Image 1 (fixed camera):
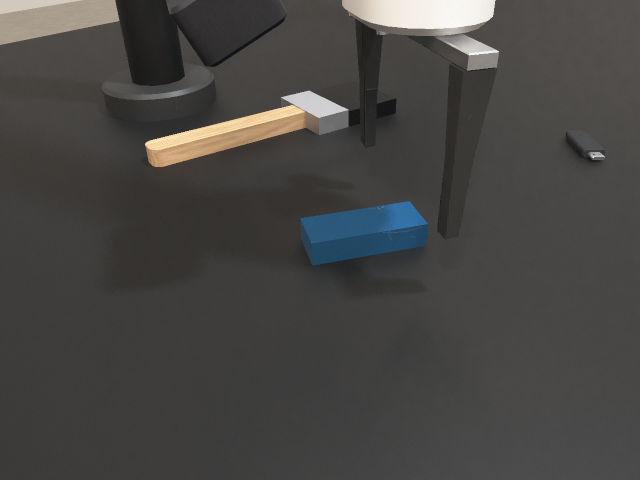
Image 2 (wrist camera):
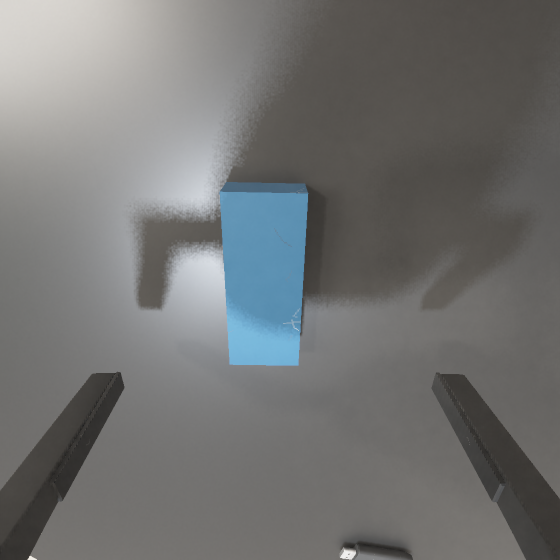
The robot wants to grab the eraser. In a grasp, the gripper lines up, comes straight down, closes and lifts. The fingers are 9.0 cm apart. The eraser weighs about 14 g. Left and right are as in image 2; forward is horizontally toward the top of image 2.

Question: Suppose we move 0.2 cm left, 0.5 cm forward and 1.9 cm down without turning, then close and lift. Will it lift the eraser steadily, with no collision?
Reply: Yes

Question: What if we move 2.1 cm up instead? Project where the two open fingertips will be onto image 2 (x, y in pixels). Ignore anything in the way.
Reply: (87, 441) and (467, 442)

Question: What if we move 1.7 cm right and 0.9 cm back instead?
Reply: (186, 401) and (484, 401)

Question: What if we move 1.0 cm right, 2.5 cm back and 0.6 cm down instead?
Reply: (176, 422) and (441, 422)

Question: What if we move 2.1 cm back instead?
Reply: (136, 429) and (419, 429)
